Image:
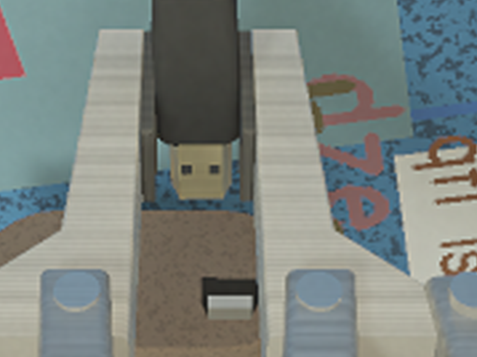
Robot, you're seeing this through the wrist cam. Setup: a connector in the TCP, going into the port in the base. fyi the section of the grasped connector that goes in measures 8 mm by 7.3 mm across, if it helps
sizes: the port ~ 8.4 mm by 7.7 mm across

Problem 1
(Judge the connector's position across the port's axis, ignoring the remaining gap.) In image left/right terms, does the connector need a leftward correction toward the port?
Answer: No
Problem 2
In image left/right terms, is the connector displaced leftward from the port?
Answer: Yes
